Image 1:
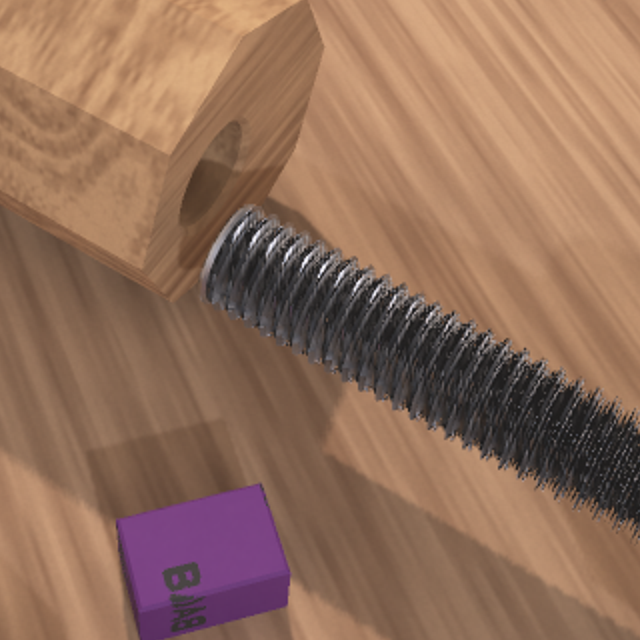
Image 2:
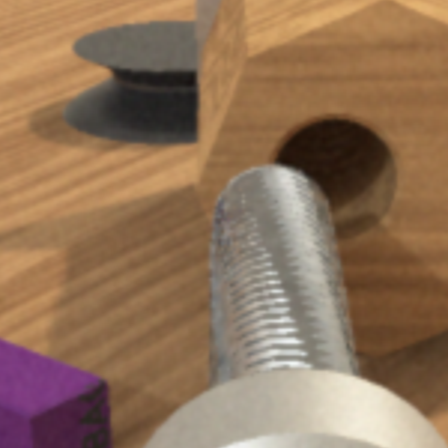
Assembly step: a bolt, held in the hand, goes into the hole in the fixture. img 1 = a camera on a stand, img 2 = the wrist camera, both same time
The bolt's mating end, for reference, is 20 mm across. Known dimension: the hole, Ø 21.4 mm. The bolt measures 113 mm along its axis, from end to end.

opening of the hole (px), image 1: (215, 176)
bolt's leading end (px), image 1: (225, 251)
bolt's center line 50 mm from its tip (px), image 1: (483, 391)
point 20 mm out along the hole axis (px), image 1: (311, 226)
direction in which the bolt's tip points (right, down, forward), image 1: [-0.83, -0.40, 0.38]
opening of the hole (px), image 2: (334, 183)
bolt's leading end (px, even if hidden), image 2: (271, 220)
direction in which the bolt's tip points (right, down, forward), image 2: [-0.04, -0.51, 0.86]
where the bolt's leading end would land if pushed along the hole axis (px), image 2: (270, 201)
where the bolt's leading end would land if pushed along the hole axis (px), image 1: (182, 227)
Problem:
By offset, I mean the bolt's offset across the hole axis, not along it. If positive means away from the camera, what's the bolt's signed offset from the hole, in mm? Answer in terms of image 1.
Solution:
-3.2 mm
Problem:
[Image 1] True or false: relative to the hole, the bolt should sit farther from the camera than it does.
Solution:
True
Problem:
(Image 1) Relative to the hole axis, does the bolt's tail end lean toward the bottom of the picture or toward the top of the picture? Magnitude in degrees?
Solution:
0°
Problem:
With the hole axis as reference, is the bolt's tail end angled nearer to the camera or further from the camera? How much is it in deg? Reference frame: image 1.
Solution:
0°
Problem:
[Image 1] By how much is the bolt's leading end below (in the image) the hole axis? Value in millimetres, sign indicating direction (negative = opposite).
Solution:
10.9
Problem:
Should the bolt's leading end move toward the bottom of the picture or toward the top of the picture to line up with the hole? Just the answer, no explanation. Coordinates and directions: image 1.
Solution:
up
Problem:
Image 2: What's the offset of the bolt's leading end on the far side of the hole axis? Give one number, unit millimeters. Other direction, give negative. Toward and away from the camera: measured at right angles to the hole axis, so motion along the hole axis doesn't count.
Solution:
1.6
